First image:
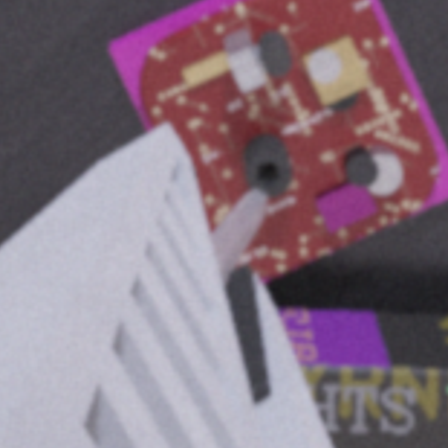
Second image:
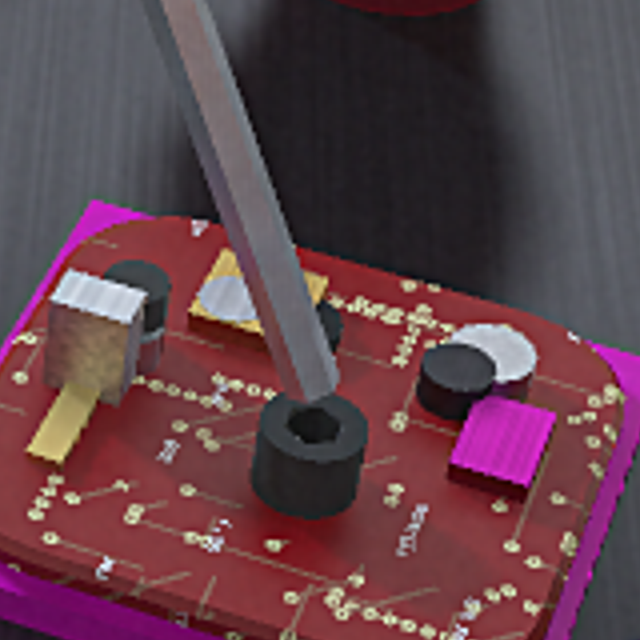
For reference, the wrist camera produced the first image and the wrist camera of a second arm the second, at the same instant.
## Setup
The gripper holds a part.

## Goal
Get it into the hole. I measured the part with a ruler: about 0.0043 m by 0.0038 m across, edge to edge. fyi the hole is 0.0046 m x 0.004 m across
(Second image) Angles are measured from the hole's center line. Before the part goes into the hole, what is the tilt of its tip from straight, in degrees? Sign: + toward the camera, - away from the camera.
+6.1°
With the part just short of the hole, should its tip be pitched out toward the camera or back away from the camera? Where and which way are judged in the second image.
Back away from the camera
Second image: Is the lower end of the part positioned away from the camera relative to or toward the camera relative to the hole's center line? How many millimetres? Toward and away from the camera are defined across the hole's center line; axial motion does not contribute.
toward, 3.2 mm
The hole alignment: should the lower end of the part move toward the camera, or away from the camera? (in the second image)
away
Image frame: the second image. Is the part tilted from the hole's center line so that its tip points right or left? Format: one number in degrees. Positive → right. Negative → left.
25.2
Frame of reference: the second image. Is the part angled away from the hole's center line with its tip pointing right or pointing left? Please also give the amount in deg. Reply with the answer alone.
right, 25.2°
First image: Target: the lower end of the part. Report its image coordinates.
[256, 202]
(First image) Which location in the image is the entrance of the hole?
[269, 174]
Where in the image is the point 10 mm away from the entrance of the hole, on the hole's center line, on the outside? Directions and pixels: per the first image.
[275, 206]
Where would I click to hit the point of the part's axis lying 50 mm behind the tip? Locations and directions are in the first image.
[225, 246]
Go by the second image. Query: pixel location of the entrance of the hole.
[314, 424]
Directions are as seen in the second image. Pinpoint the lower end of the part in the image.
[314, 389]
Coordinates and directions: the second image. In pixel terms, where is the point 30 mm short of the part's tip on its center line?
[192, 53]
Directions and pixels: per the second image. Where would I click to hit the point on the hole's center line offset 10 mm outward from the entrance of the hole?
[331, 327]
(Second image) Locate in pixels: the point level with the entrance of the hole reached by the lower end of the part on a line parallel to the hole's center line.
[303, 450]
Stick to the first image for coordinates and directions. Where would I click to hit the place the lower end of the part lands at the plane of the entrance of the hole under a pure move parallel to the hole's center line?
[252, 182]
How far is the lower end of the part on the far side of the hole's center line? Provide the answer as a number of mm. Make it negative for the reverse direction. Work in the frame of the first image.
0.9
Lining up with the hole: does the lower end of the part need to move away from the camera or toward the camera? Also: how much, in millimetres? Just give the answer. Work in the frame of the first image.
toward, 0.9 mm
